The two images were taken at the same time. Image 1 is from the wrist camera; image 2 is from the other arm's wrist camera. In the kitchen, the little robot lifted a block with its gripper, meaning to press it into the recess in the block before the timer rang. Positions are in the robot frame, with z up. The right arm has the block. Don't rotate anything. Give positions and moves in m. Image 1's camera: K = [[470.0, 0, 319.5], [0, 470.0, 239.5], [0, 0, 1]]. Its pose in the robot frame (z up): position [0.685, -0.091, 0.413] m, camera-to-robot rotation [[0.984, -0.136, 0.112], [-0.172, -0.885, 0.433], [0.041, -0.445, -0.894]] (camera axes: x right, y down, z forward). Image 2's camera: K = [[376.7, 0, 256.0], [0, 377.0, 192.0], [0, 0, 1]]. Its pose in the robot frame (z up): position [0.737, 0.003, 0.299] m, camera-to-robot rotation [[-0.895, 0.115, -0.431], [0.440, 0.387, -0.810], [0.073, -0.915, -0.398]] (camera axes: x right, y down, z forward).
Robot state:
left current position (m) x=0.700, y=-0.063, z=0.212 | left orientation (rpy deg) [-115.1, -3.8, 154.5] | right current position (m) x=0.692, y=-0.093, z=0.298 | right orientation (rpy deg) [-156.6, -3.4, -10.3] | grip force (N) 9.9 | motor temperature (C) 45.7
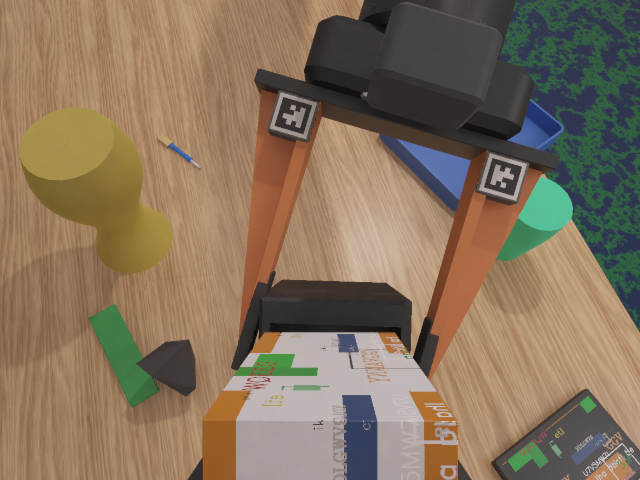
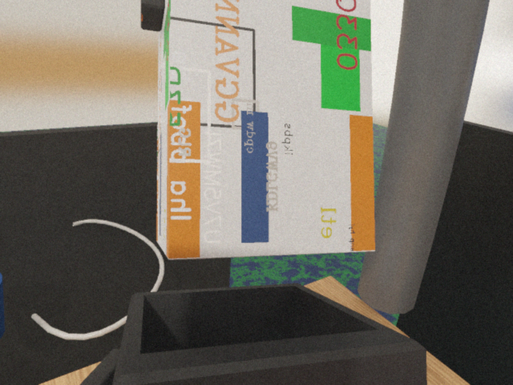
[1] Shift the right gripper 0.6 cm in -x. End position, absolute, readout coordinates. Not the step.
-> x=0.686, y=-0.093, z=0.298
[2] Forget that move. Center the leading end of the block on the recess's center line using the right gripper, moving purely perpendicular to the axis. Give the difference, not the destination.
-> x=0.001, y=-0.003, z=-0.001
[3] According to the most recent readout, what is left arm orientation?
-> [-115.1, -3.8, 154.5]
